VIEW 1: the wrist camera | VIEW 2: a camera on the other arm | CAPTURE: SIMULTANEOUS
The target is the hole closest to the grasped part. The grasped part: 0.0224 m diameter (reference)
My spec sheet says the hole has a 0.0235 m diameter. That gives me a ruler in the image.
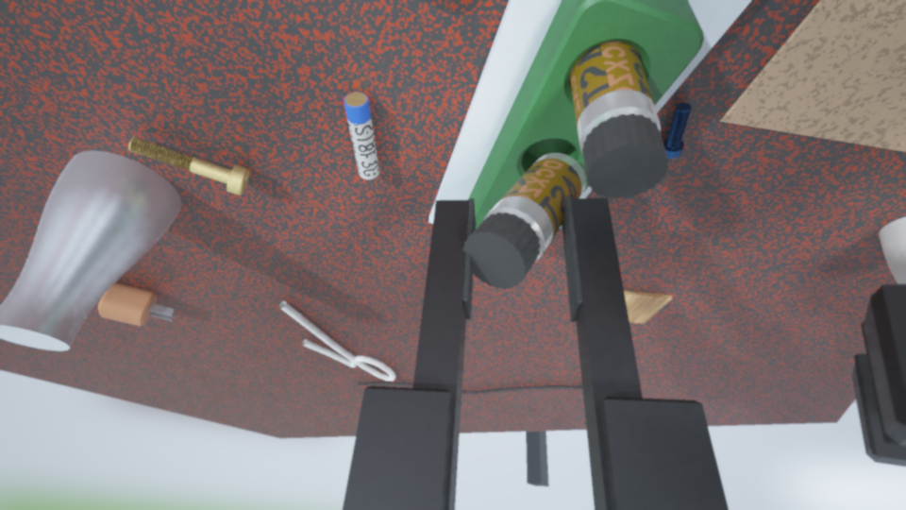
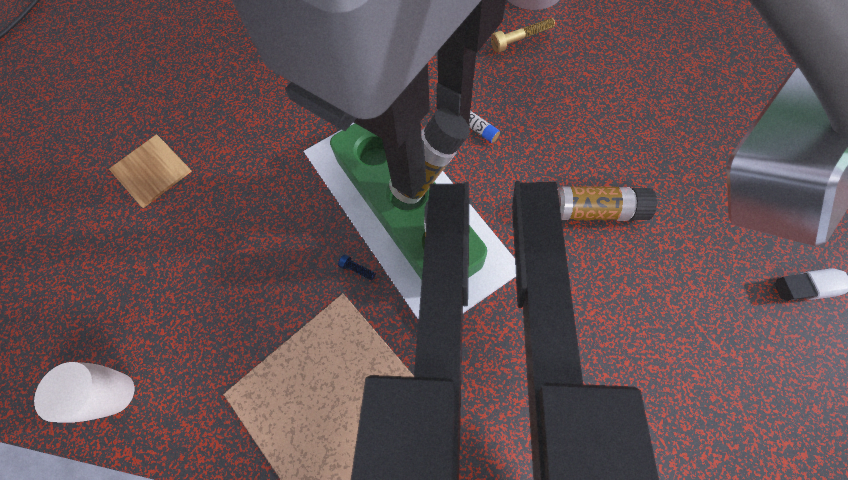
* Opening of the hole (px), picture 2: [407, 192]
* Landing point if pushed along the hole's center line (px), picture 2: [405, 197]
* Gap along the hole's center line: 9 mm
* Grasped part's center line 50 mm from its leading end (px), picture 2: [443, 136]
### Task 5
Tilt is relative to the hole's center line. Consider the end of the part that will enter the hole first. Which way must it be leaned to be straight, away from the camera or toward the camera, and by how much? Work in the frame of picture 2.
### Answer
Away from the camera, 7°
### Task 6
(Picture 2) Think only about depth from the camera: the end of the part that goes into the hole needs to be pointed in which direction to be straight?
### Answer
Away from the camera
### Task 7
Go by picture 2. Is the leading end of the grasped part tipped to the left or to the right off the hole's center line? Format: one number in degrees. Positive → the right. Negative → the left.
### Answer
-30
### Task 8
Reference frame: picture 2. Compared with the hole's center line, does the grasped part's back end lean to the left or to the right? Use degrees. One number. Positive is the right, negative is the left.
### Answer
+30
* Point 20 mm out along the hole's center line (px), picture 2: [404, 176]
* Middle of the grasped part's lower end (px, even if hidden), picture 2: [404, 190]
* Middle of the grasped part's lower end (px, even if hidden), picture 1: [559, 177]
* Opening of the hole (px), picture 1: [549, 164]
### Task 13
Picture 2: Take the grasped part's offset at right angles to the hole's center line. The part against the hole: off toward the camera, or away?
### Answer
toward the camera
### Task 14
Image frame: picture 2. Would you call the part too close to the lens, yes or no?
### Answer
Yes
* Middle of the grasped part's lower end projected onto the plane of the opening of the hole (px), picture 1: [557, 162]
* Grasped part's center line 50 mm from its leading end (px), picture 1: [506, 243]
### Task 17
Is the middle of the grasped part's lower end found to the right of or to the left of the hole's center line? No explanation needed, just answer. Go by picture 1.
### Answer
Right
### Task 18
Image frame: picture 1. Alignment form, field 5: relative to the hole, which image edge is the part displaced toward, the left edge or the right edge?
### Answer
Right edge
